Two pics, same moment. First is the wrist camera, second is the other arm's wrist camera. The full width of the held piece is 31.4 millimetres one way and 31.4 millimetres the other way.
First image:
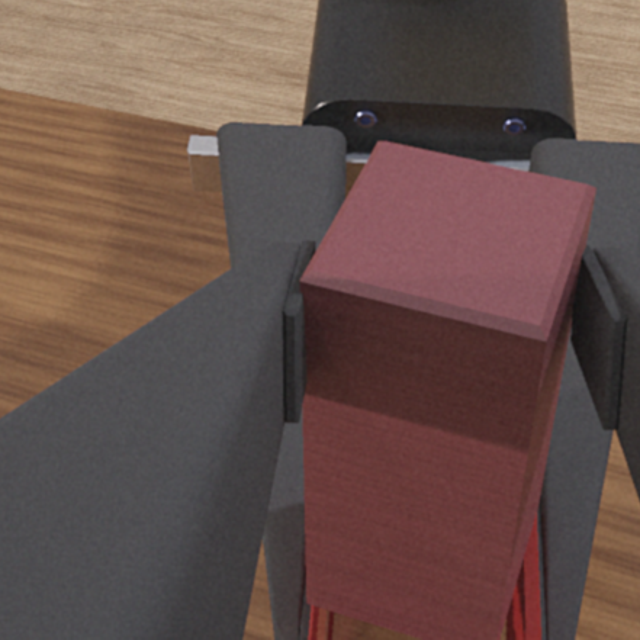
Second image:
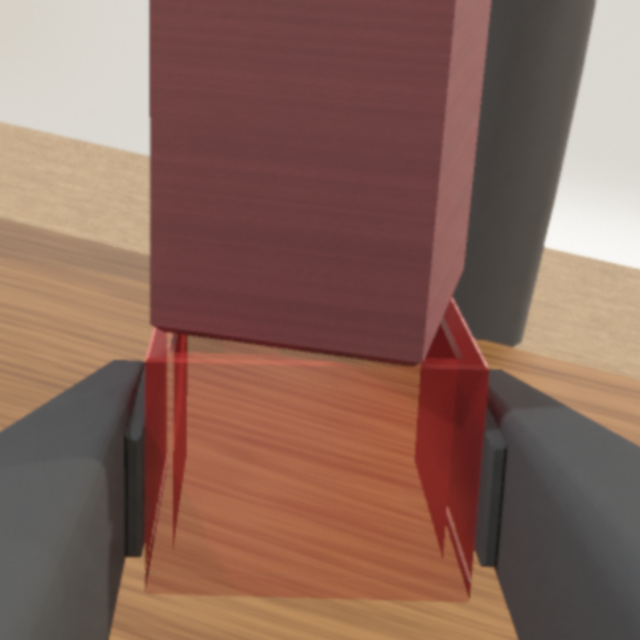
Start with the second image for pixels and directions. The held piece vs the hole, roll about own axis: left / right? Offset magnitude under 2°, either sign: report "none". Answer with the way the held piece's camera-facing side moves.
left
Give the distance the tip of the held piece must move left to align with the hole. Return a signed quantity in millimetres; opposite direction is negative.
0.5
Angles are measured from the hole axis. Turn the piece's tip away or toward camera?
toward
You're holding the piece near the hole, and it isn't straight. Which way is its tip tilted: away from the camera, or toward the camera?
away
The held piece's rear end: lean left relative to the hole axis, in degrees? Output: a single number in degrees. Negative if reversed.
-1
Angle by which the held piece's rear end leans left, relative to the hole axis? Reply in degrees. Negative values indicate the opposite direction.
-1
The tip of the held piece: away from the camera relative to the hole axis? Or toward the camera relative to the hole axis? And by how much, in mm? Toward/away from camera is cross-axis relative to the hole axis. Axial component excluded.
2.8 mm toward
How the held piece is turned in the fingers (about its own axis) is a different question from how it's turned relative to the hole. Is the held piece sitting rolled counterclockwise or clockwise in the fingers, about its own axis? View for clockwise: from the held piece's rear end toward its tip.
clockwise
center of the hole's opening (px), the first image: (426,580)
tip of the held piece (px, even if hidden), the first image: (425,559)
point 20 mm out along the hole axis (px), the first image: (433,520)
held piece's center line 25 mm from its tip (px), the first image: (434,465)
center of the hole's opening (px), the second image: (310,316)
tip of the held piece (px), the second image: (315,304)
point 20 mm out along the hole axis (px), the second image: (317,154)
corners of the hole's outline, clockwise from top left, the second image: (188,281), (425,286), (458,357), (173,350)
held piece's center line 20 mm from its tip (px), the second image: (324,143)
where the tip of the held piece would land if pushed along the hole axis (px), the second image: (314,322)
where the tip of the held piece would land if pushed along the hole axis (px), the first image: (425,565)
